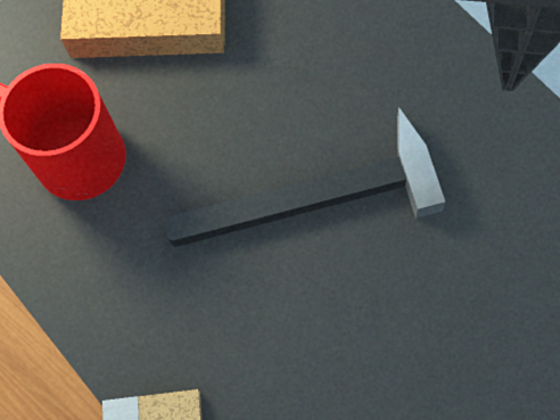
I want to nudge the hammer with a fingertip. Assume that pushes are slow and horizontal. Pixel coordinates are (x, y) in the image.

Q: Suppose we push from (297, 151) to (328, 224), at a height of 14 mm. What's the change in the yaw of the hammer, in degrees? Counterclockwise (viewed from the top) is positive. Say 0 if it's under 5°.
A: 32
